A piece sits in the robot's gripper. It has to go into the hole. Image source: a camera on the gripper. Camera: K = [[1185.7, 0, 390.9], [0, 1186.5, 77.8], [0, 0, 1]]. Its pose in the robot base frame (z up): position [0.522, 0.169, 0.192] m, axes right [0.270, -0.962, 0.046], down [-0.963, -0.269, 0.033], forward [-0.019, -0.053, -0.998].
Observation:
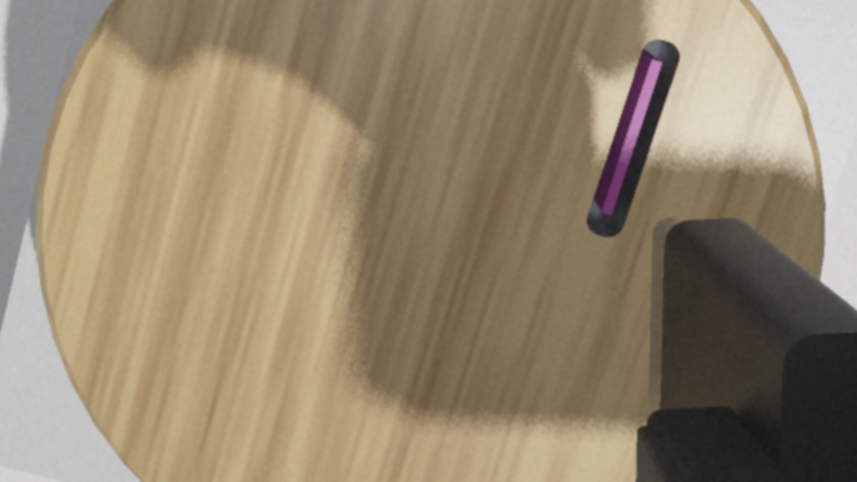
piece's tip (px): [669, 332]
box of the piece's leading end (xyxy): [647, 216, 692, 443]
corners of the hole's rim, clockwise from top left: [646, 35], [684, 46], [619, 240], [582, 230]
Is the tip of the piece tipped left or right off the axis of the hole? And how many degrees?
left, 5 degrees
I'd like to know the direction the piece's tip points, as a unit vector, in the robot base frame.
[0.13, 0.08, -0.99]
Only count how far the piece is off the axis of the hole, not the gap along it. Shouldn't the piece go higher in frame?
Yes
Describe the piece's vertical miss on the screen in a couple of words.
Too far down
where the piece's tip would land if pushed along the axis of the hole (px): [624, 253]
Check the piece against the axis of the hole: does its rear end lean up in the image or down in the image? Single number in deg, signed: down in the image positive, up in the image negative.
-1
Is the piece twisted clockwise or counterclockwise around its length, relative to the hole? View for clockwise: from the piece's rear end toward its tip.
counterclockwise
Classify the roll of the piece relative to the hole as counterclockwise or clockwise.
counterclockwise
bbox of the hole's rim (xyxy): [582, 35, 684, 240]
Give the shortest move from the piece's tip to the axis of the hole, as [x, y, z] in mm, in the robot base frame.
[14.0, 3.5, 2.3]
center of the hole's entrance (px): [632, 139]
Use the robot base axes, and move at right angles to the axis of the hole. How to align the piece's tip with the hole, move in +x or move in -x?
+x
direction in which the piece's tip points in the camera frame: [-0.08, -0.18, 0.98]
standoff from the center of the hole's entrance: 25 mm
